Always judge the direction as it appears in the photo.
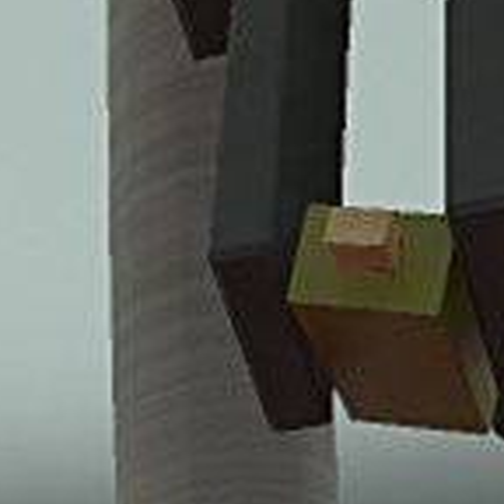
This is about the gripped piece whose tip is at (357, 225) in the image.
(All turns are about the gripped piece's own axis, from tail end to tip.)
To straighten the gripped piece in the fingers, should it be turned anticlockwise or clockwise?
Anticlockwise
